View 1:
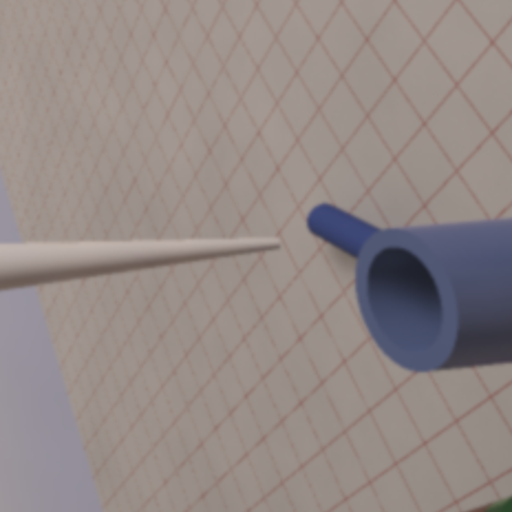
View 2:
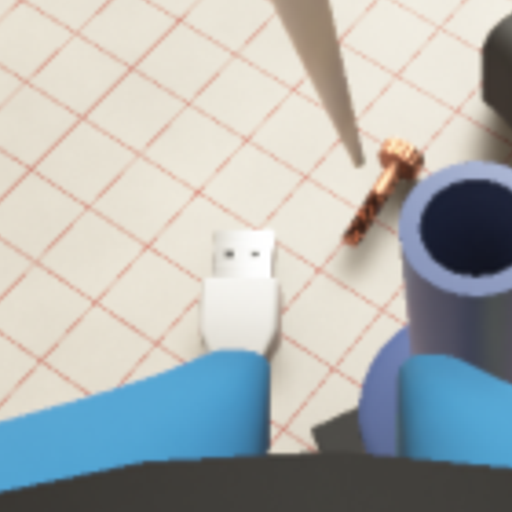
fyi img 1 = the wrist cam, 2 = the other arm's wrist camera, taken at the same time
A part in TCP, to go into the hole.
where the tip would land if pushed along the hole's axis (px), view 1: (338, 238)
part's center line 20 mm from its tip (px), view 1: (151, 254)
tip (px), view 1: (277, 243)
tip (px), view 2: (358, 161)
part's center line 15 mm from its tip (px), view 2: (334, 95)
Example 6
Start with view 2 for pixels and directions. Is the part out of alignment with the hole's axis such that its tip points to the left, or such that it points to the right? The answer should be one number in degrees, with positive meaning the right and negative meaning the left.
6
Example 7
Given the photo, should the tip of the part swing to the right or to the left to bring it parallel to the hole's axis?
left
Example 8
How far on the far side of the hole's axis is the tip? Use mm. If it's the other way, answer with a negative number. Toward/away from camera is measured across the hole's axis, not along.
4.4
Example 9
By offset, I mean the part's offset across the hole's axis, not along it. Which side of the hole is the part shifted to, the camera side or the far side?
The far side, 4.4 mm.
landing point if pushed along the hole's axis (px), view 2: (364, 205)
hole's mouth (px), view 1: (402, 299)
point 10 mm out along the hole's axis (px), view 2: (476, 185)
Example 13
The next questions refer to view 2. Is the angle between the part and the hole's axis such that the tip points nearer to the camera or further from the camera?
further
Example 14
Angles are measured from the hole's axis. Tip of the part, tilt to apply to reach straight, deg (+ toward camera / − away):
2°
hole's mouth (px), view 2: (476, 227)
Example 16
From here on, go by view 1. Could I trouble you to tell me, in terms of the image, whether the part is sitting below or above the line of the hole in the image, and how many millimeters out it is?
Above, 9.8 mm
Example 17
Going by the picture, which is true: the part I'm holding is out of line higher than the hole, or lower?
higher
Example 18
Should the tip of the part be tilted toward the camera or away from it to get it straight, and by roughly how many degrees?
Away from the camera, 7°
